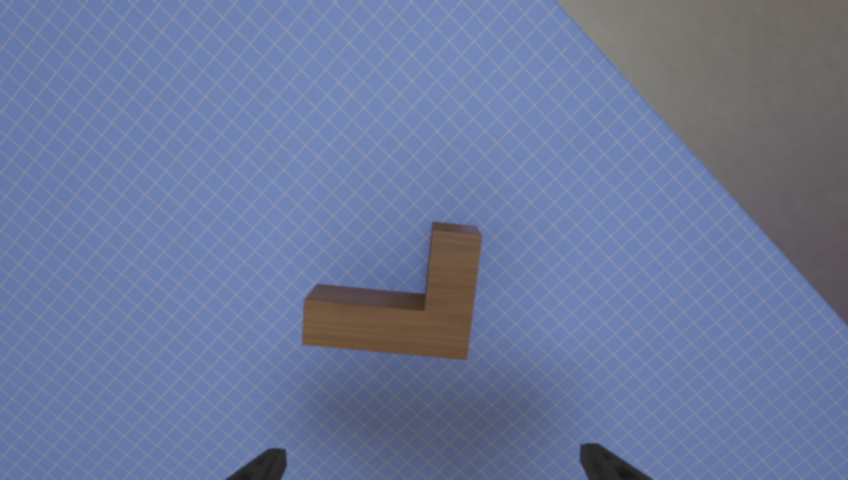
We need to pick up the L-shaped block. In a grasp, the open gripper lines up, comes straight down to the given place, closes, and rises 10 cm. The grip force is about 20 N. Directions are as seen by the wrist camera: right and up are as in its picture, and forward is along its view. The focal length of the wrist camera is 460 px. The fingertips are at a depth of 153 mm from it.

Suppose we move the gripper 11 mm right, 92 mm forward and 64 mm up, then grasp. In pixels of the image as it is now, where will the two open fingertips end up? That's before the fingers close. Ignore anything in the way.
[359, 255] and [541, 251]

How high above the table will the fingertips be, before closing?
8 mm

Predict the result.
It's held firmly, and lifts cleanly.
